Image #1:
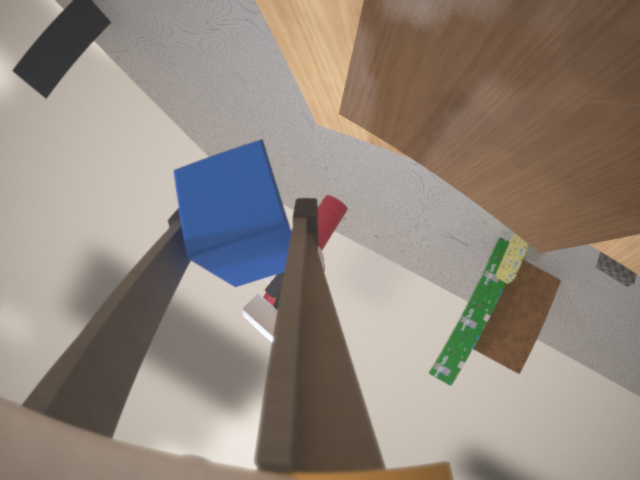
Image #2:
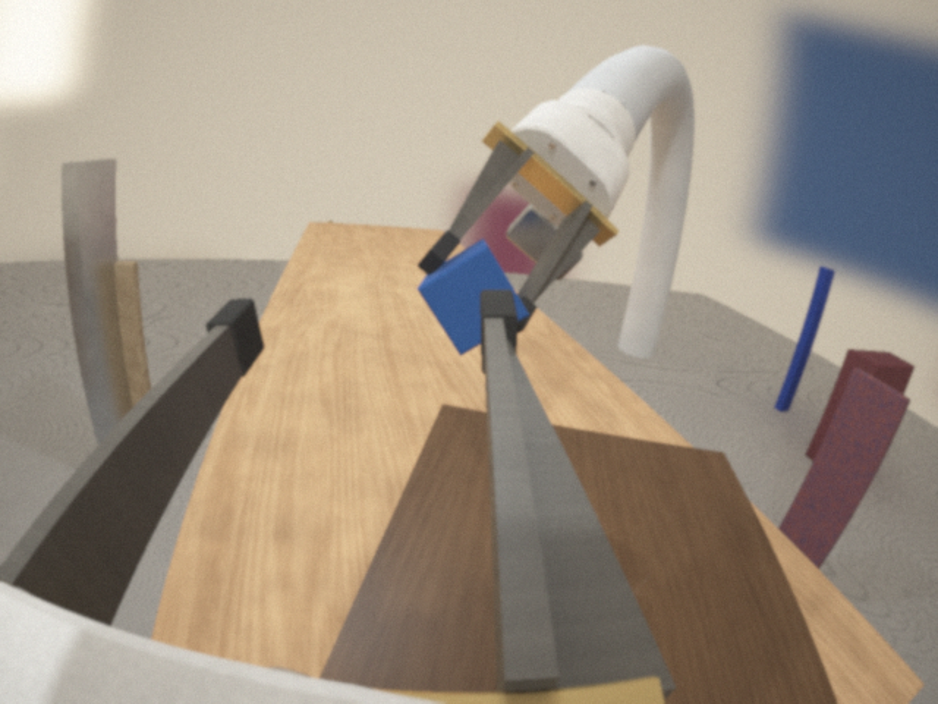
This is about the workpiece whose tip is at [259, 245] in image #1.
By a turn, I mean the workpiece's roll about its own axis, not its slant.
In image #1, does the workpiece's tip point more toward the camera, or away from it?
away
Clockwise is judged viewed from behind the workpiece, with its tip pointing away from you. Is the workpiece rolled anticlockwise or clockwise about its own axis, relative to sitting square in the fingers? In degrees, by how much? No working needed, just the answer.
anticlockwise, 17.7 deg
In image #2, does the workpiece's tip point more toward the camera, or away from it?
toward
